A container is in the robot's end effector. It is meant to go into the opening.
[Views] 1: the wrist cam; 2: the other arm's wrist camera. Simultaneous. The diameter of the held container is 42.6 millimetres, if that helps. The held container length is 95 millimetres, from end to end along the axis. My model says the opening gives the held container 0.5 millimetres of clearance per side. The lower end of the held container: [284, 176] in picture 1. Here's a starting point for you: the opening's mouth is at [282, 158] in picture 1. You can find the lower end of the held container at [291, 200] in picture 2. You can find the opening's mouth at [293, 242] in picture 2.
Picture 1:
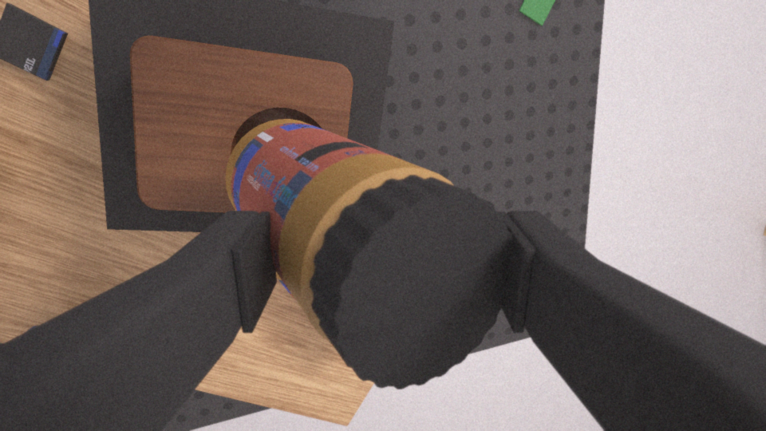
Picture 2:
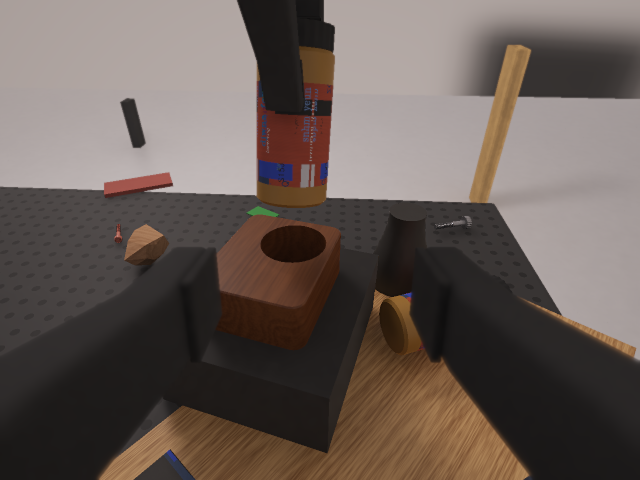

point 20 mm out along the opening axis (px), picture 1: [284, 169]
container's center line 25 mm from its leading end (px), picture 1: [307, 194]
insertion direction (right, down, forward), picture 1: [-0.24, -0.34, 0.91]
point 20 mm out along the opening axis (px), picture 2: [292, 216]
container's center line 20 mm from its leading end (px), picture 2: [292, 167]
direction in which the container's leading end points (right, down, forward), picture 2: [-0.05, 0.93, 0.36]
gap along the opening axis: 32.0 mm
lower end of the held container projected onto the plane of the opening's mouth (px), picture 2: [293, 242]
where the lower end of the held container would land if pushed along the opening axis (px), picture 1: [282, 158]

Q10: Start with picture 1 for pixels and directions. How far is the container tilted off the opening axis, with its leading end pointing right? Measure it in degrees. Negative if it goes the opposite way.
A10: -15

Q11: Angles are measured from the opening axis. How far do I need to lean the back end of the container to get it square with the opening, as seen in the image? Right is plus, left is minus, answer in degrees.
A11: -15°
